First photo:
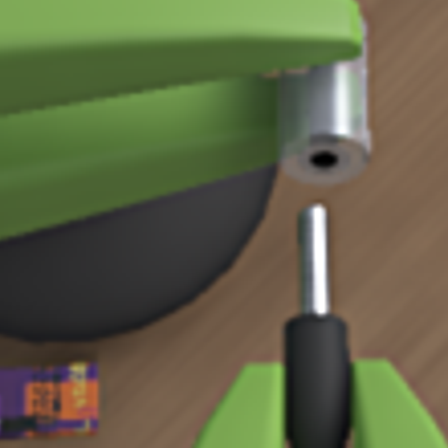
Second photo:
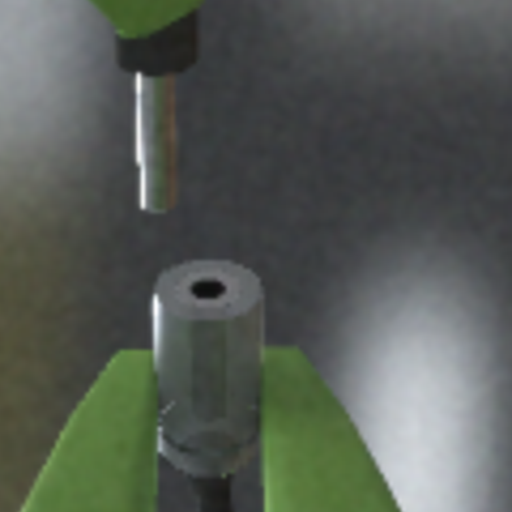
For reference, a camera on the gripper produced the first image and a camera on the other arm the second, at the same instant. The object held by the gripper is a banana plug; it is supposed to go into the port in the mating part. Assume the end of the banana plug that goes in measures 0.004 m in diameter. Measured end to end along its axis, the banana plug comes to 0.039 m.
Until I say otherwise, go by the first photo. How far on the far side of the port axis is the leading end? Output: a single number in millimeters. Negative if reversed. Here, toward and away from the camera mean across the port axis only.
-5
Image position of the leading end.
x=312, y=212
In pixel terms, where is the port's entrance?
x=324, y=159
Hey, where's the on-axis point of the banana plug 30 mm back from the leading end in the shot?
x=317, y=410
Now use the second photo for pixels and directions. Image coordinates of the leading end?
x=159, y=207
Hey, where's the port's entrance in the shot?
x=208, y=289
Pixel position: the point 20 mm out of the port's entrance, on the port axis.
x=206, y=136
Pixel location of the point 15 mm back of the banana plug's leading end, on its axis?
x=156, y=83
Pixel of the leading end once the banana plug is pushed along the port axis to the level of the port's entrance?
x=162, y=298
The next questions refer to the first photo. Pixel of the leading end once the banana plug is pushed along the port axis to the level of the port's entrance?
x=311, y=137
